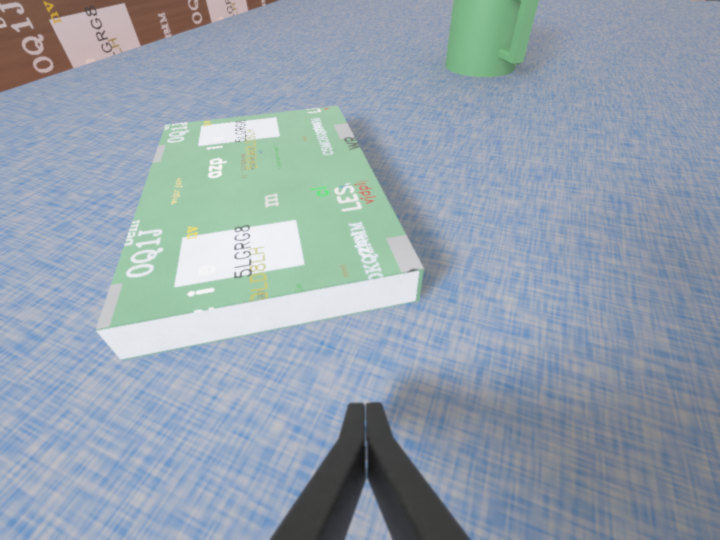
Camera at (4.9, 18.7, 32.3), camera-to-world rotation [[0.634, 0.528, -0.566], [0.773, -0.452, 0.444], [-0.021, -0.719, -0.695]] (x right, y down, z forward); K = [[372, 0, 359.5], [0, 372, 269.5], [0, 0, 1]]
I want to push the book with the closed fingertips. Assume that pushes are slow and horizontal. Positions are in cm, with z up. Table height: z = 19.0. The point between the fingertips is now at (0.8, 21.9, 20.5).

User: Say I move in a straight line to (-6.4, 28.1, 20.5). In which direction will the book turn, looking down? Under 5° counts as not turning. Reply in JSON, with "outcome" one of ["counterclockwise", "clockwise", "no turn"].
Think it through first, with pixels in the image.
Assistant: The push goes from (365, 422) to (367, 236).
In the image, it goes mostly up.
The center of mass is at (263, 193). Projected to the push's height, it's at (262, 187).
The push's line passes right of the center of mass.
Pushing up, right of the center of mass, turns it counterclockwise.
Answer: {"outcome": "counterclockwise"}

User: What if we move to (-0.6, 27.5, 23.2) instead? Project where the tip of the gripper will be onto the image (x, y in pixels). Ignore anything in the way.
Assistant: (458, 260)

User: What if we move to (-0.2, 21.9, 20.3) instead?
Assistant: (346, 401)
